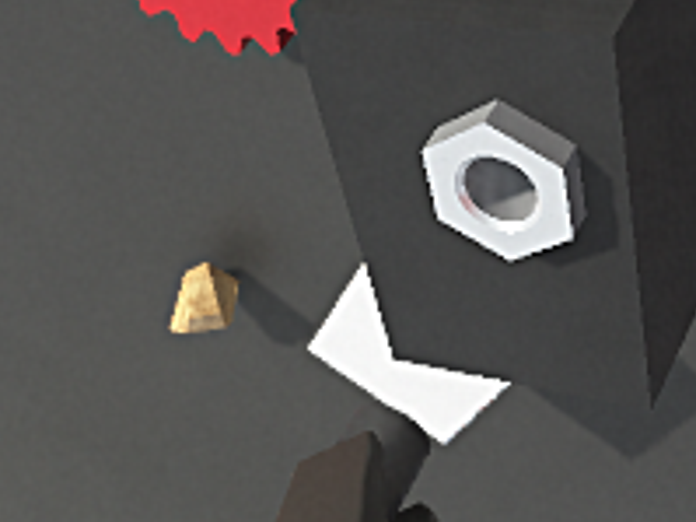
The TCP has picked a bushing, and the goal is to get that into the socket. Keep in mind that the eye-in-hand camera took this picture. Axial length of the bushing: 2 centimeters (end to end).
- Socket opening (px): (497, 194)
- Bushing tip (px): (391, 434)
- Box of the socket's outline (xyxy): [460, 162, 535, 226]
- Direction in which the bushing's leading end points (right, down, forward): [0.41, -0.75, 0.52]
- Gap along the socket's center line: 39.7 mm
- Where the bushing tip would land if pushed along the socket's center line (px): (522, 207)
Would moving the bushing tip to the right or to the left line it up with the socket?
Left
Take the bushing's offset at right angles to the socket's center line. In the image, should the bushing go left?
Yes
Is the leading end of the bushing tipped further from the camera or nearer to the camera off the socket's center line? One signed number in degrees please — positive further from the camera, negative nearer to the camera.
+2
